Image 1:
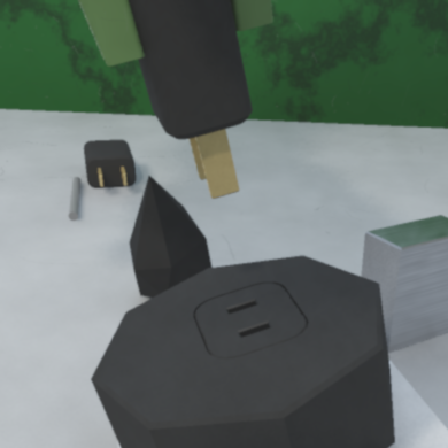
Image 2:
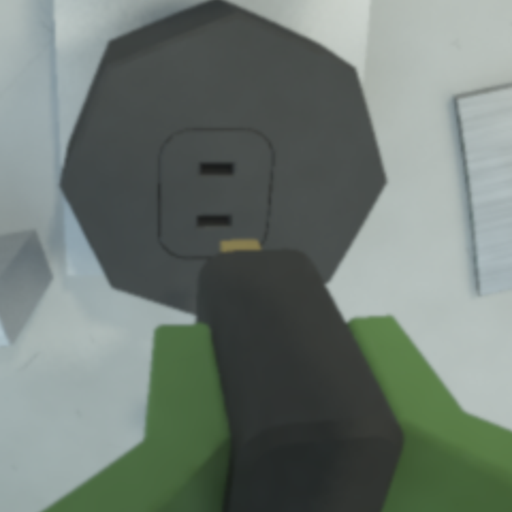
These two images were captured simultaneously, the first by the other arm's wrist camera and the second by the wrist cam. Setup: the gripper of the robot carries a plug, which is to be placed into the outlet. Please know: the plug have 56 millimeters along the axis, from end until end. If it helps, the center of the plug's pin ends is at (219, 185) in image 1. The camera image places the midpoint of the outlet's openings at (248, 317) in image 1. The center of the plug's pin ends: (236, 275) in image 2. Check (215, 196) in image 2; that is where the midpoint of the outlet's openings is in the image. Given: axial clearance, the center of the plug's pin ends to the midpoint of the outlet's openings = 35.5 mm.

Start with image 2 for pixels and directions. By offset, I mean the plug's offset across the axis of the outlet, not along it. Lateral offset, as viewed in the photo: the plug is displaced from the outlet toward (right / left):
Left
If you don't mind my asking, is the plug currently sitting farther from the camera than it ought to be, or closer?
closer
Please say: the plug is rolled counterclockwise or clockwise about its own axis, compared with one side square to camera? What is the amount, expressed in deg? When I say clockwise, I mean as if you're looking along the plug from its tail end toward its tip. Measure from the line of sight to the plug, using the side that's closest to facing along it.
19.5° clockwise
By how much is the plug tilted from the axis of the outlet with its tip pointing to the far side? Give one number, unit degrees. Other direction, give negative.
1.9
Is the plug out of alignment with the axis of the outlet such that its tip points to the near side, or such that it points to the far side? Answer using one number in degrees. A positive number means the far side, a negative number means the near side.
1.9
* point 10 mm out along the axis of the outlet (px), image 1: (239, 283)
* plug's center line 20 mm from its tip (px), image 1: (196, 95)
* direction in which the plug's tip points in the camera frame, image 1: [0.18, 0.80, 0.58]
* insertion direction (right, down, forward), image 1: [0.20, 0.81, 0.55]
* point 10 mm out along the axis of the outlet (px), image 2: (221, 215)
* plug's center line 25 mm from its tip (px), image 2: (262, 359)
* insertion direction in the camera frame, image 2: [-0.01, -0.43, 0.90]
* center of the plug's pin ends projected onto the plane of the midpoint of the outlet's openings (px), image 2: (210, 194)
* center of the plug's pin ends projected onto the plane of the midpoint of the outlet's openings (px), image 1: (252, 316)
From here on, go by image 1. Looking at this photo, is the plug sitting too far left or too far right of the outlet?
It's sitting too far right.
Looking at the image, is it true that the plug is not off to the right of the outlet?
No
